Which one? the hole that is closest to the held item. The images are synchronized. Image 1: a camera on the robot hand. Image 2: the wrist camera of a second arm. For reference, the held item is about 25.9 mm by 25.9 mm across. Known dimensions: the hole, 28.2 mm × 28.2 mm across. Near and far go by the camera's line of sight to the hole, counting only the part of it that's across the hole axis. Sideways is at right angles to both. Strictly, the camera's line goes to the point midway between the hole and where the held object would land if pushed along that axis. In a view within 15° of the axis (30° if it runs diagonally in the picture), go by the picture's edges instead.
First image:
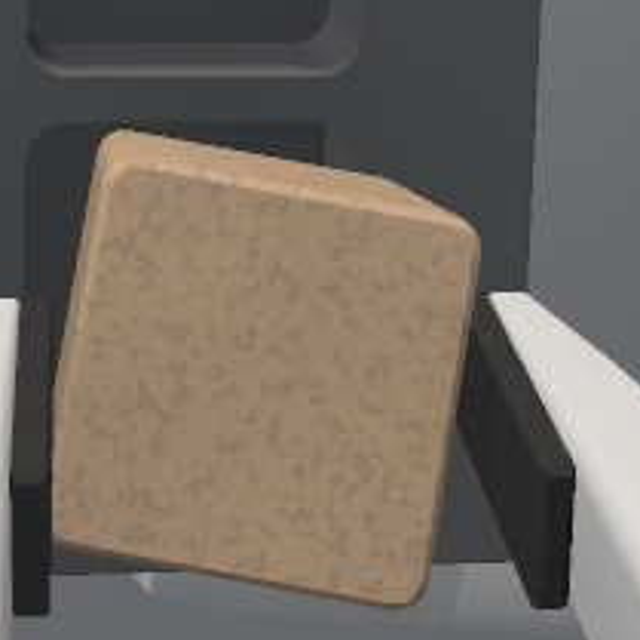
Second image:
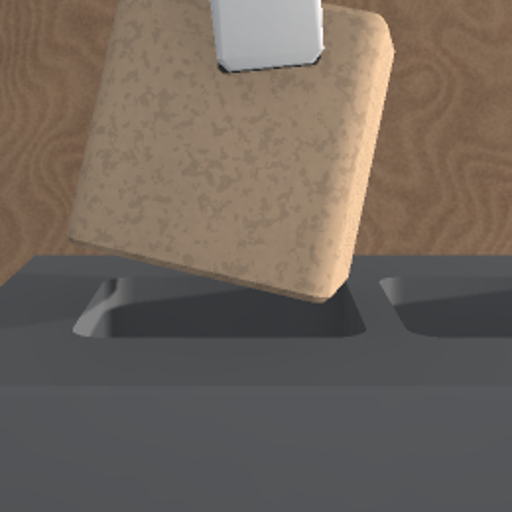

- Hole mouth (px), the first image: (190,284)
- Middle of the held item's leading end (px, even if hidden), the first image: (228,311)
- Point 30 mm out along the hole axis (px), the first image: (253,450)
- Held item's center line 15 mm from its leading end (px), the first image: (246,347)
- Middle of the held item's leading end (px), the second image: (216,263)
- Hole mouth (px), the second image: (222,303)
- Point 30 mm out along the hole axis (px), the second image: (222,20)
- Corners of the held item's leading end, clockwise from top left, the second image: (66,243), (135,232), (342,280), (320,304)
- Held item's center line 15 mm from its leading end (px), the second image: (246,122)
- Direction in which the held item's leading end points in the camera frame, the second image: [-0.21, 0.98, -0.06]
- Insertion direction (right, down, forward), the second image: [0.00, 1.00, 0.02]
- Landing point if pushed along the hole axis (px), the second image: (216,308)
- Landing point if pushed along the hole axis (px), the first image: (219,290)
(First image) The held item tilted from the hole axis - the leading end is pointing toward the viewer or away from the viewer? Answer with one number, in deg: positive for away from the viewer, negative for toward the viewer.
13
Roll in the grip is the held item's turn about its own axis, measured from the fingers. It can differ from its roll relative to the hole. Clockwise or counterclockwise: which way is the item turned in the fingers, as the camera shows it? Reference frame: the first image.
clockwise
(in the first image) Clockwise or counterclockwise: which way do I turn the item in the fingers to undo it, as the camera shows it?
counterclockwise
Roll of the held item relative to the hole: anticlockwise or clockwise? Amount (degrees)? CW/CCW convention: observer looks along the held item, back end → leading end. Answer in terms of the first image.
Clockwise, 10°
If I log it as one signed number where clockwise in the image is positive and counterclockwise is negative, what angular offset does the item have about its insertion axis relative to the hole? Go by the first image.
10°
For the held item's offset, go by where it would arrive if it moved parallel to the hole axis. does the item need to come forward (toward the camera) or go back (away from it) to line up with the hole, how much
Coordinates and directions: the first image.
forward, 1.4 mm
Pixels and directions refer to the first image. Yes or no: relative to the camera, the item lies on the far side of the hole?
Yes
